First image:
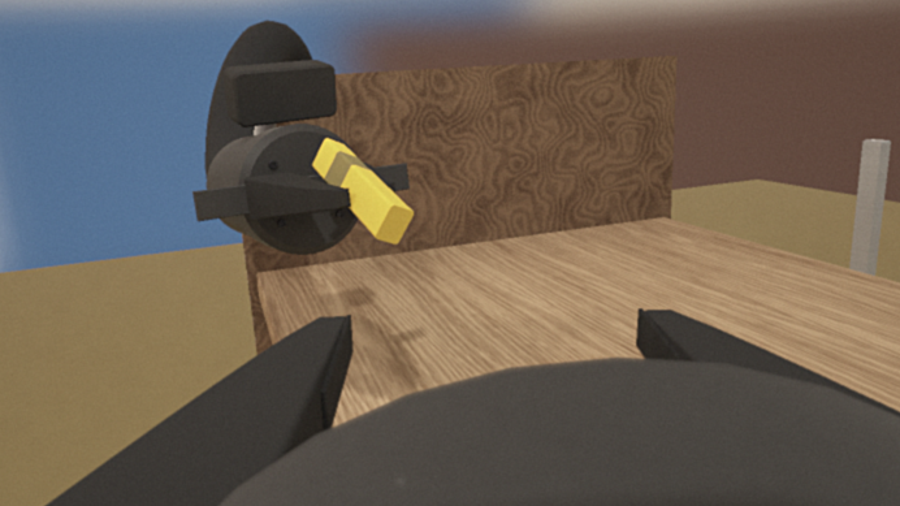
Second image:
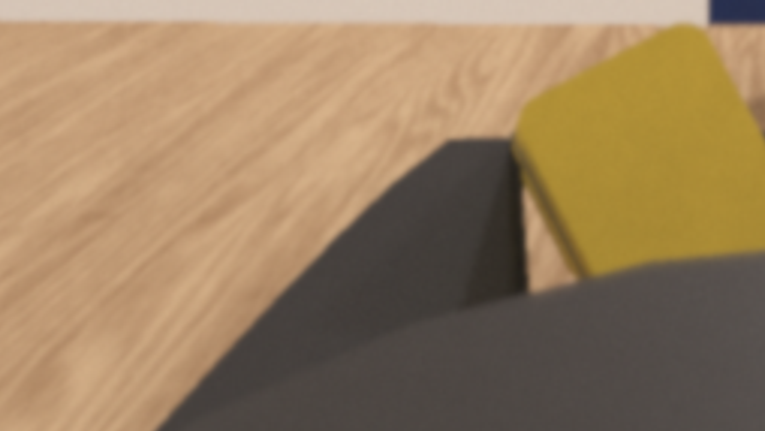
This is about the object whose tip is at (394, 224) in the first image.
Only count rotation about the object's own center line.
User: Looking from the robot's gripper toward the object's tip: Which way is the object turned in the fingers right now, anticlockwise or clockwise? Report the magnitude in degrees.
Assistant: 26° anticlockwise
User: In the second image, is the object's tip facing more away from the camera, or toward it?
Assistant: away
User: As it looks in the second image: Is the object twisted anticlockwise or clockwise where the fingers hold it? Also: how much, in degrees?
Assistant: 26° anticlockwise
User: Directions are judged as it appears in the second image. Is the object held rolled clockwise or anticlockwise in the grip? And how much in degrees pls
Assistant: 26° anticlockwise
